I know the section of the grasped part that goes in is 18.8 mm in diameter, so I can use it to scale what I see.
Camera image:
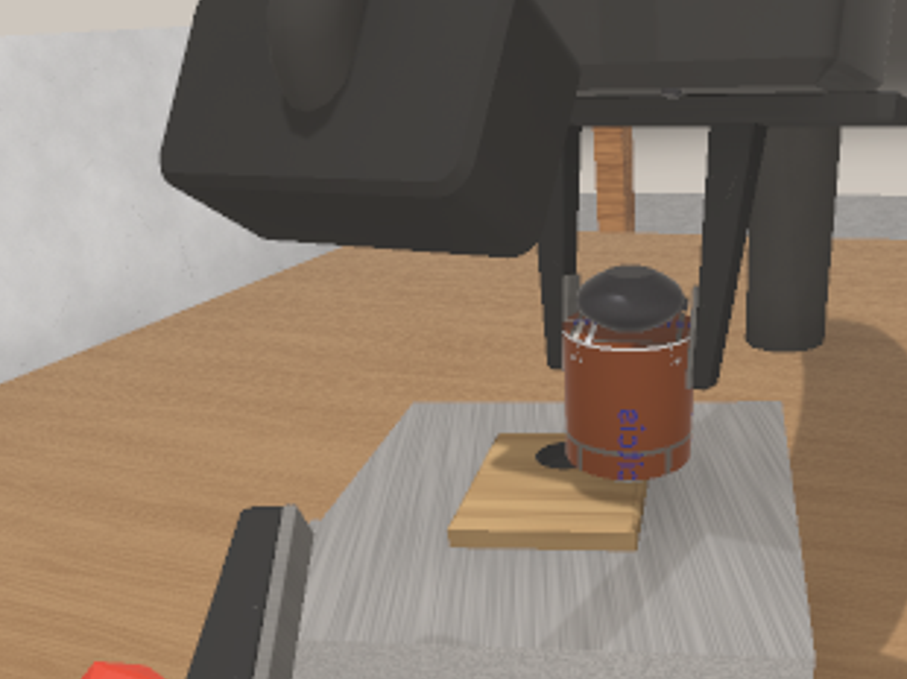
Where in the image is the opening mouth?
[567, 454]
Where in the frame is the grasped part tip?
[628, 468]
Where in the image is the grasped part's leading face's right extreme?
[657, 468]
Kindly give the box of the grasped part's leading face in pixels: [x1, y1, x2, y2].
[599, 455, 657, 482]
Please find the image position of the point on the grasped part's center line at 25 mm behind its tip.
[629, 392]
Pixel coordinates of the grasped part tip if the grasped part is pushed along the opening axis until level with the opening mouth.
[628, 475]
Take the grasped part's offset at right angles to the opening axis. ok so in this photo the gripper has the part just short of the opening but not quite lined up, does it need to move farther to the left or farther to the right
farther to the left
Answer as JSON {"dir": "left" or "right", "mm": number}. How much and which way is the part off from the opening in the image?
{"dir": "right", "mm": 18.9}
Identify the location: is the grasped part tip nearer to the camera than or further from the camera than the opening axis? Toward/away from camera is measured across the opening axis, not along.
Nearer
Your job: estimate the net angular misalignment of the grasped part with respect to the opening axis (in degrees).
3
